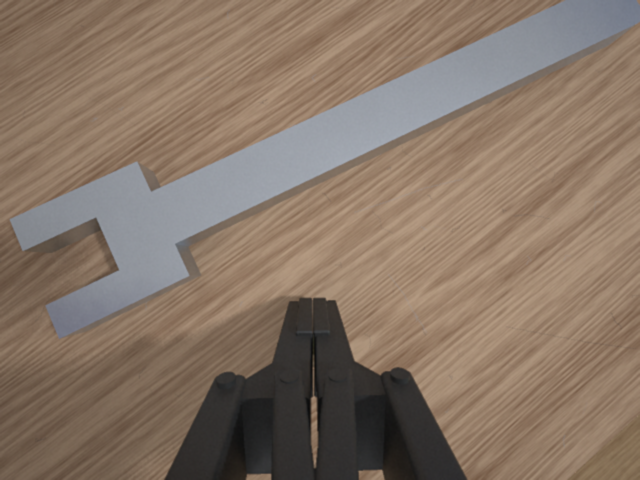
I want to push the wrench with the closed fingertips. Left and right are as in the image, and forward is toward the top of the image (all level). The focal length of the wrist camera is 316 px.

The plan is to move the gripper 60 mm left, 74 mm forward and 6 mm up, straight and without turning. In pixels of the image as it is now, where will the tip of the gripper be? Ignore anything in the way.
(167, 143)

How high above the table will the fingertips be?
14 mm

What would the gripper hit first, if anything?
The wrench
